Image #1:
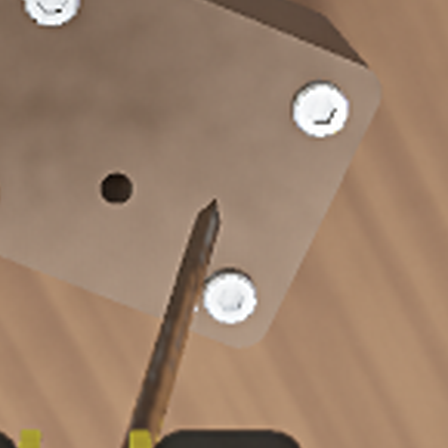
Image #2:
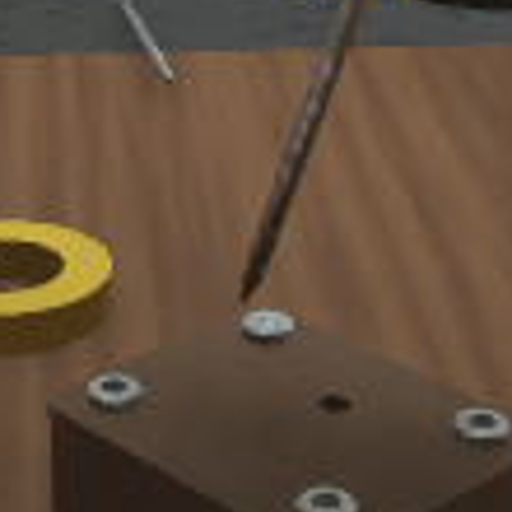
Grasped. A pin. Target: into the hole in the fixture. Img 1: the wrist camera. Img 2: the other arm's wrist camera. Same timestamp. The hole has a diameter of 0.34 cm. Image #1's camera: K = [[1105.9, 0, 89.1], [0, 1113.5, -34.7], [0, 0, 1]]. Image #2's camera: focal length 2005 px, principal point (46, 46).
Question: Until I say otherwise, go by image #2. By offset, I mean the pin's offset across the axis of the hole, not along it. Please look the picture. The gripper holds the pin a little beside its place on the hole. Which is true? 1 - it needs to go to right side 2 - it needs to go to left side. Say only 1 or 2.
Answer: 1
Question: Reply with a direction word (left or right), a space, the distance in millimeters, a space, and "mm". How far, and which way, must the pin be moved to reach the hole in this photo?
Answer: right 9 mm
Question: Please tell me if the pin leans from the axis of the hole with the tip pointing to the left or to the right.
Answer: left
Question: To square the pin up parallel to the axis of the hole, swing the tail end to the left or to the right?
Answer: left
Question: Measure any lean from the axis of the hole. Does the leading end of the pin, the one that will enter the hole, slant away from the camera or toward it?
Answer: toward
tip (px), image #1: (214, 200)
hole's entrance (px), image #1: (116, 188)
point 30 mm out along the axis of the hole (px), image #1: (125, 348)
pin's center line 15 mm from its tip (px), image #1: (182, 305)
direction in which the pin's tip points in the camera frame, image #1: [0.27, -0.36, 0.89]
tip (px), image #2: (241, 305)
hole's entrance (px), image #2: (334, 404)
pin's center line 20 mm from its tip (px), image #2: (309, 121)
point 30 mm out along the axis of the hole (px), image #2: (341, 122)
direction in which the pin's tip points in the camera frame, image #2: [-0.30, 0.91, 0.28]
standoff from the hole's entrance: 11 mm
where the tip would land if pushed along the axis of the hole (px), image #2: (240, 400)
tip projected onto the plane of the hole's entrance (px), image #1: (203, 157)
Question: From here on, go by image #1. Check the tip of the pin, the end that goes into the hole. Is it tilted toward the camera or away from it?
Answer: Toward the camera
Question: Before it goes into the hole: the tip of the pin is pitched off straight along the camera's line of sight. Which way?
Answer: Toward the lens
